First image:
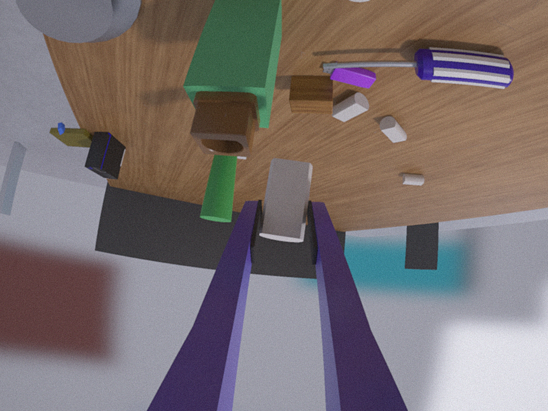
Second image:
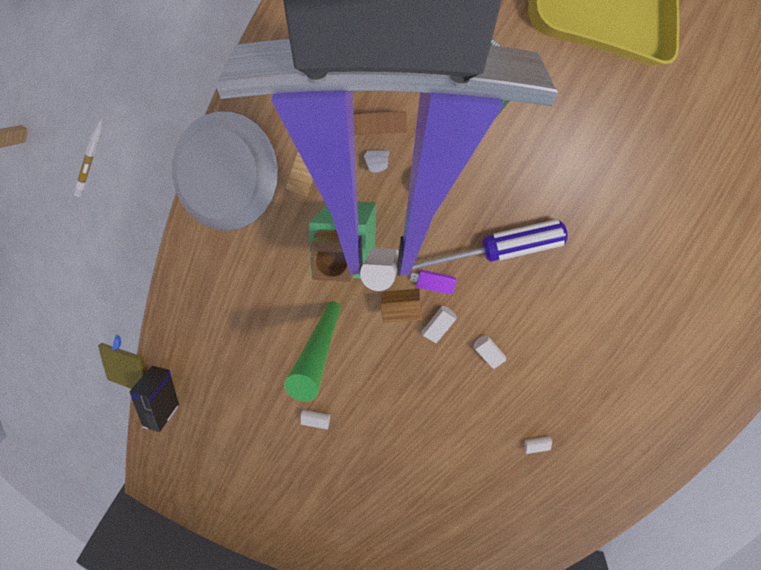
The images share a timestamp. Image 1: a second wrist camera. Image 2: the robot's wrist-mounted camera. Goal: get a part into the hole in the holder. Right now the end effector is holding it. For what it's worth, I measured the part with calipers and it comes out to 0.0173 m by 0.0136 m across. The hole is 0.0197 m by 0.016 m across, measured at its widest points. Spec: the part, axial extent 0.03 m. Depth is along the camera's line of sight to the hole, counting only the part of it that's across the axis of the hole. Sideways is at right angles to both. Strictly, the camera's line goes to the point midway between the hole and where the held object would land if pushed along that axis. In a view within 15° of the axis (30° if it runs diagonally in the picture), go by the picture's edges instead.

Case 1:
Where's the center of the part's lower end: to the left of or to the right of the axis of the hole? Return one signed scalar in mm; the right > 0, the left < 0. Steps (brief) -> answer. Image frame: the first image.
Tip at [291, 165], hole at [221, 145]
Gap along the axis ≈ 9.8 mm
Pushed straight in, it lands at [293, 143]
Its miss has a component of 71.1 px to the right
Scale that way ≈ 2.26 px/mm
Offset = 71.1 / 2.26 = 31.5 mm
=> 31.5
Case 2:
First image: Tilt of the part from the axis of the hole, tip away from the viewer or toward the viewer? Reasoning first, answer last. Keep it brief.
If it were straight, the part would be seen about 70° from end-on
It's seen about 67° from end-on
Its rear end leans 70 - 67 = 3° toward the viewer, so its tip points away from the viewer
=> away
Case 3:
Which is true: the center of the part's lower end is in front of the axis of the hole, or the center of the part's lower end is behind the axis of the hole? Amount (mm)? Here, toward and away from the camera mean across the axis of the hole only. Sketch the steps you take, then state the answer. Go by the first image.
The first image: tip at [291, 165], hole at [221, 145]
The second image: tip at [384, 256], hole at [331, 262]
Let g be the gap along the axis, d the offset away from the first image's camera, and s the offset to the right in the first image
s ≈ 31.4 mm
In the first image it looks 2.4 mm out along the axis: 0.92 g + 0.38 d - 0.05 s = 2.4
In the second image it looks -17.6 mm out along the axis: 0.4 g + 0.86 d - 0.32 s = -17.6
Solving: g = 9.8 mm, d = -13.4 mm
=> 13.4 mm in front
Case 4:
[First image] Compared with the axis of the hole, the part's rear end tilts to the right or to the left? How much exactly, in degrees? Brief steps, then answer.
Tip at [291, 165]
30 mm back along its center line: [281, 237]
If it were straight, that would be at [284, 237]
The difference has a component of 3.6 px to the left
At about 2.56 px/mm, that's 3.6 / 2.56 = 1.4 mm
Its rear end leans asin(1.4 / 30) = 3° that way, so its tip points to the right
=> 3 degrees left
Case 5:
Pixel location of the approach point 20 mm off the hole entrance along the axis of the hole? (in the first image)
[214, 186]
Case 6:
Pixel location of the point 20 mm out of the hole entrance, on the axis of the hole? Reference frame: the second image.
[324, 274]
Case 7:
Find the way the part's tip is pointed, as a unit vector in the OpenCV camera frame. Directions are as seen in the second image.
[0.12, -0.36, 0.92]
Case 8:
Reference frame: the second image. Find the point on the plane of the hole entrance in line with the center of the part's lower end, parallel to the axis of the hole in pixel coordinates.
[385, 251]
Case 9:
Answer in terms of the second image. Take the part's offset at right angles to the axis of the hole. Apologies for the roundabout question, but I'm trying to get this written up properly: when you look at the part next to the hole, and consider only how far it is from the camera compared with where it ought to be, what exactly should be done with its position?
Move it farther from the camera
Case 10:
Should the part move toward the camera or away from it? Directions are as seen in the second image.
away
